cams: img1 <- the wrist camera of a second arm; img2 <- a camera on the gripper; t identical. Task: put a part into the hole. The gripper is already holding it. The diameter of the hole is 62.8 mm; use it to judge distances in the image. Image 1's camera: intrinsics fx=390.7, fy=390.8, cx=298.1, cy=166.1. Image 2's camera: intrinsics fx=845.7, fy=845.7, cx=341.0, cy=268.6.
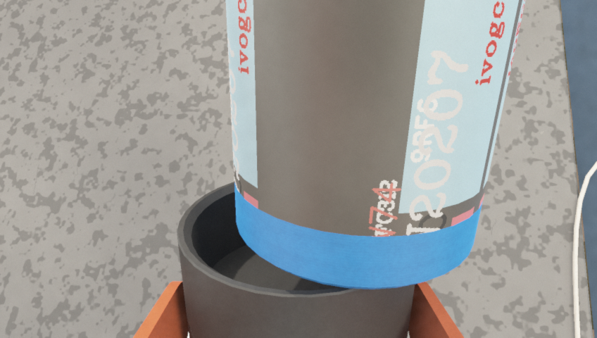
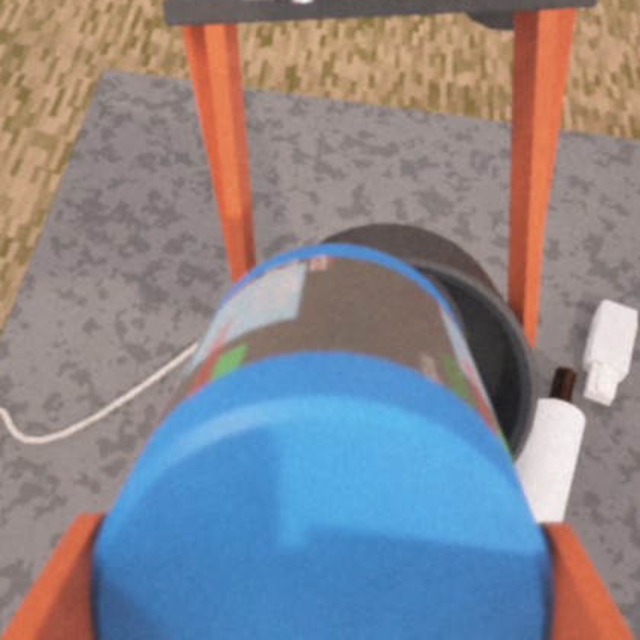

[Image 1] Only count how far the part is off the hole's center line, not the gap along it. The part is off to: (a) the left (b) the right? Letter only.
b
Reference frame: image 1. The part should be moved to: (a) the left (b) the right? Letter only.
a
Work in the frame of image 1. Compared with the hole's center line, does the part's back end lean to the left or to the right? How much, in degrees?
0.5° right
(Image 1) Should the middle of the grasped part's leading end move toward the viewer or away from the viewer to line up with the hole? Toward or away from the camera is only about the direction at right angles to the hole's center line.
away
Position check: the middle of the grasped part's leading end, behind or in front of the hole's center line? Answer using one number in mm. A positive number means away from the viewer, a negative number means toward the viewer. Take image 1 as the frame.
-8.6
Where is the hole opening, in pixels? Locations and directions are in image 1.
(299, 216)
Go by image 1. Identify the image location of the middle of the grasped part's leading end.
(350, 219)
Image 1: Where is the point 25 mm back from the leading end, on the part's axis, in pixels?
(357, 130)
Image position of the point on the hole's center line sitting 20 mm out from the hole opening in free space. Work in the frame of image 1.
(299, 153)
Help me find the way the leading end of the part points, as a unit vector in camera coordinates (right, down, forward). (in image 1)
[-0.02, 0.93, 0.37]
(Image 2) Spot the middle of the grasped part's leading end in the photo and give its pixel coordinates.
(333, 369)
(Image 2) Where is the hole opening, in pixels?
(393, 398)
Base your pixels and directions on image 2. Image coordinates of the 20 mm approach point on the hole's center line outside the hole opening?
(398, 434)
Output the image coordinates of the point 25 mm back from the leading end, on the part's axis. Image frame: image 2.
(331, 413)
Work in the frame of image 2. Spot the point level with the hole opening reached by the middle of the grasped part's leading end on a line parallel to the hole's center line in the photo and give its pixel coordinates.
(333, 362)
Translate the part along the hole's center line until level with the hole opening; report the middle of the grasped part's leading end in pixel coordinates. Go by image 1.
(349, 234)
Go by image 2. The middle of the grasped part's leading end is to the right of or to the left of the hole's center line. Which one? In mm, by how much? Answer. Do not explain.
13.6 mm left
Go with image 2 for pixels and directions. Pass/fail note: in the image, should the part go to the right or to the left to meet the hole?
To the right
